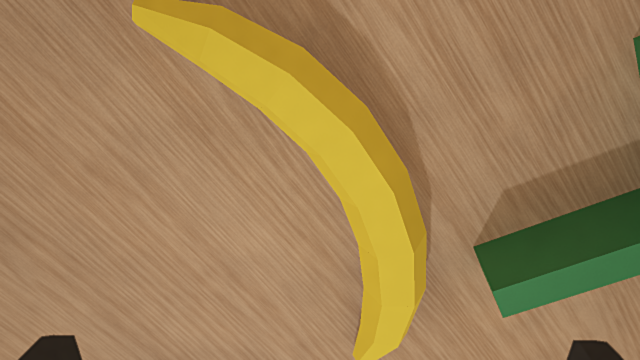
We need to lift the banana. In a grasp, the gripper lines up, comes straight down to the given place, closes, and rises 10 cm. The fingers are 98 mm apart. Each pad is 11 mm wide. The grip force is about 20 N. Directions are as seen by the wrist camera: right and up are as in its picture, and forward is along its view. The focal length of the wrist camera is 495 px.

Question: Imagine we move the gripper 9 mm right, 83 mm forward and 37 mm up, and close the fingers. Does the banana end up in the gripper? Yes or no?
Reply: No

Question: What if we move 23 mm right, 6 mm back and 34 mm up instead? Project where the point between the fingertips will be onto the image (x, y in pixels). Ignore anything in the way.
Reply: [442, 185]

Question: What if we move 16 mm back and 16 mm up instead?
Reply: [323, 289]

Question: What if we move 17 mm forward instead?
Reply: [322, 328]

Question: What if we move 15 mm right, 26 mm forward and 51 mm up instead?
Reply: [382, 115]

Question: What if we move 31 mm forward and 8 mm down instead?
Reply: [322, 342]
